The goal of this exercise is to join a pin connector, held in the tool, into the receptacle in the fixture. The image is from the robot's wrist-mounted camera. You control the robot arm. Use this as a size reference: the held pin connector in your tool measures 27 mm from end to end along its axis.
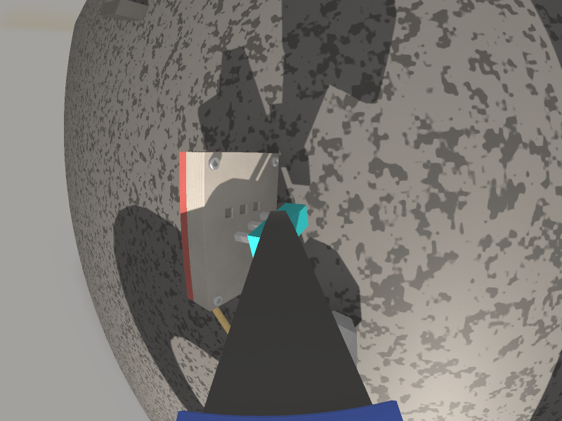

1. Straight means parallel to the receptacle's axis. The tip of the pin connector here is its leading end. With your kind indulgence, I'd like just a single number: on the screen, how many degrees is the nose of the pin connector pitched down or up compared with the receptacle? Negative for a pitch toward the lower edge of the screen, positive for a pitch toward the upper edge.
-5°

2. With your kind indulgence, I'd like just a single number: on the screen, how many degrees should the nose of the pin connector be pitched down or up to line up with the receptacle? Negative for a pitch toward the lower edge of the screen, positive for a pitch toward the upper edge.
+5°

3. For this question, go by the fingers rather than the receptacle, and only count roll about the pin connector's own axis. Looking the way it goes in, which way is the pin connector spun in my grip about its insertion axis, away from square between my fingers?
Counterclockwise

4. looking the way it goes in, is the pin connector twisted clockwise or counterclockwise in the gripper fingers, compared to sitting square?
counterclockwise

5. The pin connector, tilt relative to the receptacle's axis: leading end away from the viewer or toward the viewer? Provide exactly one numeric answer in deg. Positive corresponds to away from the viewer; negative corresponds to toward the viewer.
-1

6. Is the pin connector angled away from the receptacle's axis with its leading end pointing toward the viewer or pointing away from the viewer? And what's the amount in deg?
Toward, 1°

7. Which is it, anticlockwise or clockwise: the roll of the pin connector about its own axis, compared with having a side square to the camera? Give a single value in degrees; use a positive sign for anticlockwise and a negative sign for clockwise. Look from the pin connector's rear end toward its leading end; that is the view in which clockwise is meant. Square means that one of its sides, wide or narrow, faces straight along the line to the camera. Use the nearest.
34

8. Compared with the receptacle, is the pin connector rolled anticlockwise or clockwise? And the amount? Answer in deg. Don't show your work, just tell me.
Anticlockwise, 16°

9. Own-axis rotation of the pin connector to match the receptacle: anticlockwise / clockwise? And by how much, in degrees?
Clockwise, 16°

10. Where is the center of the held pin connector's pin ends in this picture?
(249, 225)

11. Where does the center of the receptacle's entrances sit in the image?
(243, 209)

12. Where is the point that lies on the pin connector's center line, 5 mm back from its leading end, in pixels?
(257, 226)

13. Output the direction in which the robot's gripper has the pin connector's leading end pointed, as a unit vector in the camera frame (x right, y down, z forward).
[-0.86, -0.10, 0.51]

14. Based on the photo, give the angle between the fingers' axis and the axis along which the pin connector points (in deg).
58°

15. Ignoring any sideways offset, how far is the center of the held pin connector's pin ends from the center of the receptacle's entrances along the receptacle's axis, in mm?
7.4 mm

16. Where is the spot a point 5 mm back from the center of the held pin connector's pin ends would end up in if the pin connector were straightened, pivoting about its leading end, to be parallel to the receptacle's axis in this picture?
(256, 227)

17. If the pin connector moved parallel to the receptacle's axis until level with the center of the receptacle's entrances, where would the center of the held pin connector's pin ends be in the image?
(239, 222)

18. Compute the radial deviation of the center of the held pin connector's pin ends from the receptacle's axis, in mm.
7.7 mm
